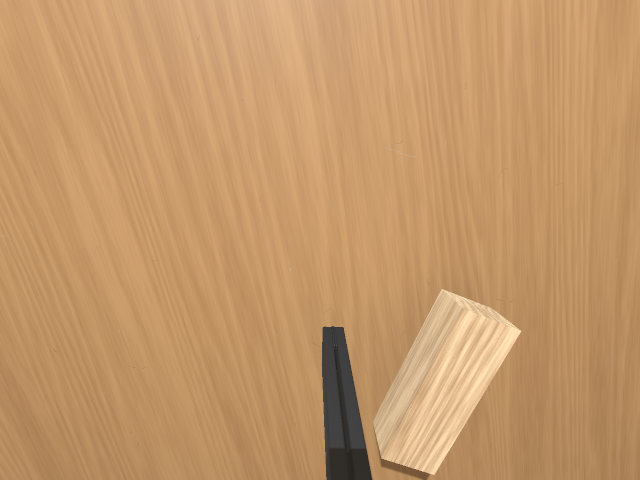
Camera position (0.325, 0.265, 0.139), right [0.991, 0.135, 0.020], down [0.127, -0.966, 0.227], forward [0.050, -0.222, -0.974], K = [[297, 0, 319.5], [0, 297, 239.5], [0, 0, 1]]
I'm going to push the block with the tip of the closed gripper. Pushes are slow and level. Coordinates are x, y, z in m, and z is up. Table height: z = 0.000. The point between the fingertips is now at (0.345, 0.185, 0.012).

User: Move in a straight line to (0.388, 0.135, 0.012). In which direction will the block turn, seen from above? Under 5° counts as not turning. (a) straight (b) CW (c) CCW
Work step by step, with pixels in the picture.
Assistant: The push goes from (332, 345) to (399, 438).
In the picture, it goes mostly down.
The center of mass is at (438, 381).
The push's line passes left of the center of mass.
Pushing down, left of the center of mass, turns it counterclockwise.
Answer: c

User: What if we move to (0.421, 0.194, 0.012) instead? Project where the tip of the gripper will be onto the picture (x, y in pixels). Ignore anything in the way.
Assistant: (489, 347)

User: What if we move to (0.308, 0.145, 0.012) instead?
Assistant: (249, 407)

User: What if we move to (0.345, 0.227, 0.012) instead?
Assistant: (345, 263)
